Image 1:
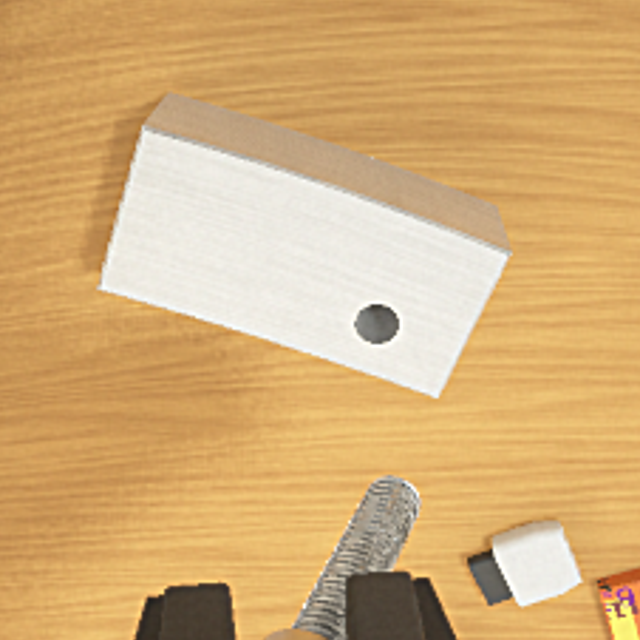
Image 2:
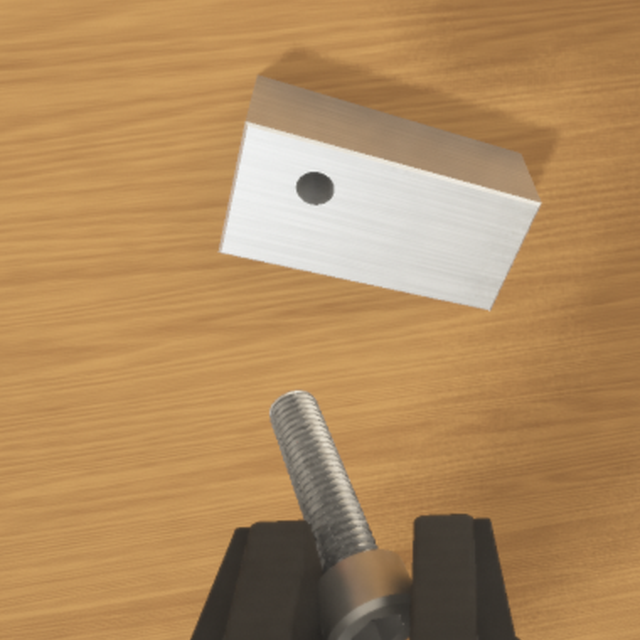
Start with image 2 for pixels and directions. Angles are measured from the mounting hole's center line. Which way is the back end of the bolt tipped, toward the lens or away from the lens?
Toward the lens
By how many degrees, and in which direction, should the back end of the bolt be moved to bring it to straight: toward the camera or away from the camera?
4°, away from the camera
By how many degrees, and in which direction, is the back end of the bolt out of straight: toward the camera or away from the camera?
4°, toward the camera
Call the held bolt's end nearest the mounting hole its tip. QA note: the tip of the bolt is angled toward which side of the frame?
Left
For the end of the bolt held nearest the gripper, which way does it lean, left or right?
right
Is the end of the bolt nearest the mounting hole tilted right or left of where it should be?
left
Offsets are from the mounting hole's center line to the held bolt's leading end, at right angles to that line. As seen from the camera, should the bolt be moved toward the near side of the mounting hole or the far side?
near
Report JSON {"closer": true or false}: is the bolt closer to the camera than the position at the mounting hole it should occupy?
{"closer": false}
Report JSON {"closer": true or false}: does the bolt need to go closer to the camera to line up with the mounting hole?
{"closer": true}
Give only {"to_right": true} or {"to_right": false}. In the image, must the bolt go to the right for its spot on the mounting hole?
{"to_right": true}
